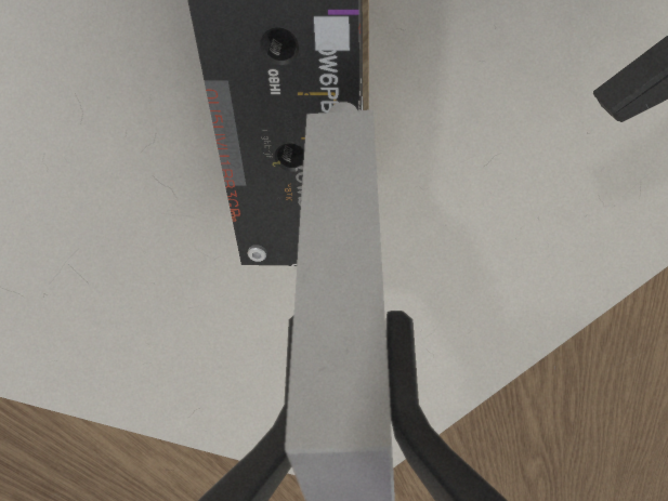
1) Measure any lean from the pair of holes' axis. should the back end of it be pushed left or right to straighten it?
left

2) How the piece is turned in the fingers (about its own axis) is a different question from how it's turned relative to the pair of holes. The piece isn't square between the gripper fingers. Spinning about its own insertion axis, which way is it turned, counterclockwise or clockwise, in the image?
counterclockwise

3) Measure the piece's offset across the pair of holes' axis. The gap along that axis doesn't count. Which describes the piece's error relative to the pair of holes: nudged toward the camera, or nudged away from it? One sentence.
It's nudged away from the camera.

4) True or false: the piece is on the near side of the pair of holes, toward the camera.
False

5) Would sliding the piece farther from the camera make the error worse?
Yes

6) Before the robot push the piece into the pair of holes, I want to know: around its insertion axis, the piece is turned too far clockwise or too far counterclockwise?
Too far counterclockwise

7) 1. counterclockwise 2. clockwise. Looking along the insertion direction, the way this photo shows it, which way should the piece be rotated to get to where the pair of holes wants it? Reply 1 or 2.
2

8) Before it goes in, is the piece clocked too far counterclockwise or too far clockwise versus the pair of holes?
counterclockwise

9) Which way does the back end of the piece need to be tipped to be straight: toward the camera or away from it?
The back end needs to be tipped toward the camera.

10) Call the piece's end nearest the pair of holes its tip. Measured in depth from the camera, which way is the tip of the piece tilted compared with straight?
Toward the camera

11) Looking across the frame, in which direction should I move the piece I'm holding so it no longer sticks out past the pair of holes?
To the left.

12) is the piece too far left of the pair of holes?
no

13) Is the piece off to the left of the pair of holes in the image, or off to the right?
It's off to the right.
